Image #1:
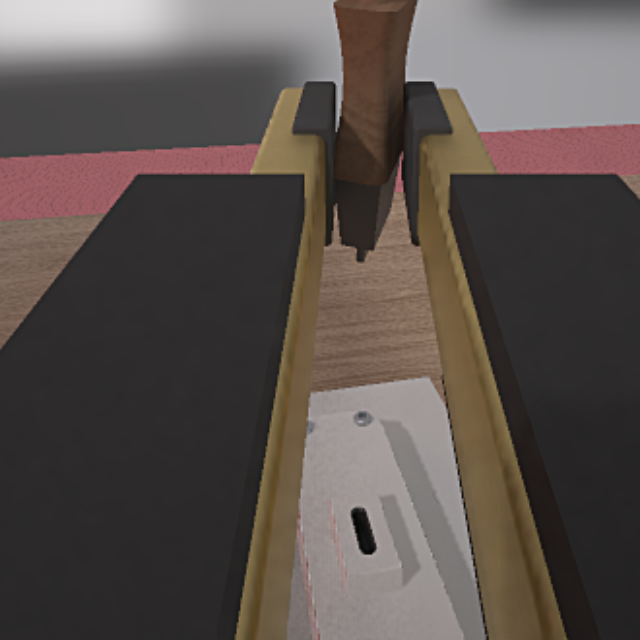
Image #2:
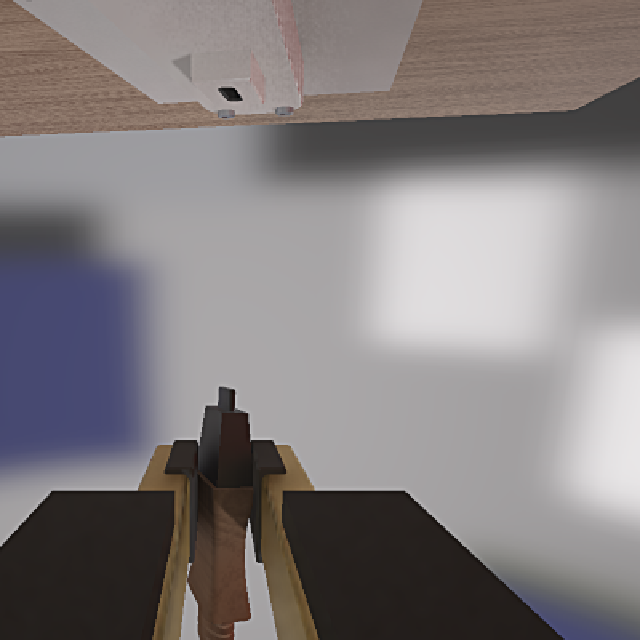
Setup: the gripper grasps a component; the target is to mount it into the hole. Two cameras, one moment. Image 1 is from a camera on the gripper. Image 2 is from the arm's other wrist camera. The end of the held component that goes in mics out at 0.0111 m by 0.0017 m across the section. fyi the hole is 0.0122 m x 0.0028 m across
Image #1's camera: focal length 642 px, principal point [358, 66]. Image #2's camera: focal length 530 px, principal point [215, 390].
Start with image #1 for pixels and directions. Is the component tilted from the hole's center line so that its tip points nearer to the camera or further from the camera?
Further
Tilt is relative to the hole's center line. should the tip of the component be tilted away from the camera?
no
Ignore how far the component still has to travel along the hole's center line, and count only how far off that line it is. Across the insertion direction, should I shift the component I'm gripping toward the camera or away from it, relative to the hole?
I should shift it away from the camera.
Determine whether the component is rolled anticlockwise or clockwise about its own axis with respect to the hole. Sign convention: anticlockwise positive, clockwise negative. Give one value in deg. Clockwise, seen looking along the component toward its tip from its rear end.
-27
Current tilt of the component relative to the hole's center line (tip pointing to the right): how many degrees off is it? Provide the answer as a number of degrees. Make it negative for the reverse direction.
-3
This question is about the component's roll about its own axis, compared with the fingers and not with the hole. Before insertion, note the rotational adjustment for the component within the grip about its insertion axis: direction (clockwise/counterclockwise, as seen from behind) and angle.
Counterclockwise, 15°
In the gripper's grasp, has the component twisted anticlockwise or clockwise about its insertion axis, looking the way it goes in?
Clockwise
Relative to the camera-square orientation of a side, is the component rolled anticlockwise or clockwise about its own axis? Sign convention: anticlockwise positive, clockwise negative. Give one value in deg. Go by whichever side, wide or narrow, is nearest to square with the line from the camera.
-13
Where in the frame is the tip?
[365, 248]
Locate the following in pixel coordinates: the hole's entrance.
[363, 529]
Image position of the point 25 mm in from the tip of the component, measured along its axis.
[372, 141]
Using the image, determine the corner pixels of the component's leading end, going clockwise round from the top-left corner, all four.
[368, 234], [375, 236], [363, 263], [355, 261]
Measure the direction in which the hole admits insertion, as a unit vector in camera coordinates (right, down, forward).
[0.00, 0.99, 0.12]
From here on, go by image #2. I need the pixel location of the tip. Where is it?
[226, 388]
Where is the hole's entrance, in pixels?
[230, 94]
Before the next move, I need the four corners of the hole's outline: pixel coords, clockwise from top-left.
[218, 88], [232, 87], [241, 100], [229, 101]
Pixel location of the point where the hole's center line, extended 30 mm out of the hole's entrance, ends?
[230, 236]
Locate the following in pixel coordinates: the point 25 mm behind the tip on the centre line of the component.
[222, 484]
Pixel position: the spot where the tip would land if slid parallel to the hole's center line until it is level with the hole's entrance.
[227, 92]
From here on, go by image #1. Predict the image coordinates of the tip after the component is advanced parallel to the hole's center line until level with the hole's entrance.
[366, 535]
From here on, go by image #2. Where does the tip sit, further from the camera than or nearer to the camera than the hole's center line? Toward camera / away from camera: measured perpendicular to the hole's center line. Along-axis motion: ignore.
Nearer
